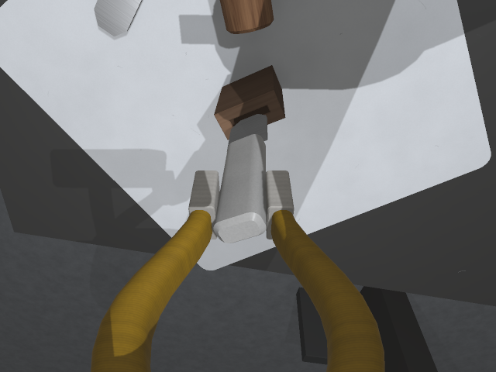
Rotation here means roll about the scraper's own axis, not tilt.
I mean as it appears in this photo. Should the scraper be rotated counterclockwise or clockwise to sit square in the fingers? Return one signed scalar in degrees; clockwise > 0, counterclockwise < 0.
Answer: 24
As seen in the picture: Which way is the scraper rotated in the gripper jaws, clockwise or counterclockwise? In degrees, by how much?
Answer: Counterclockwise, 24°
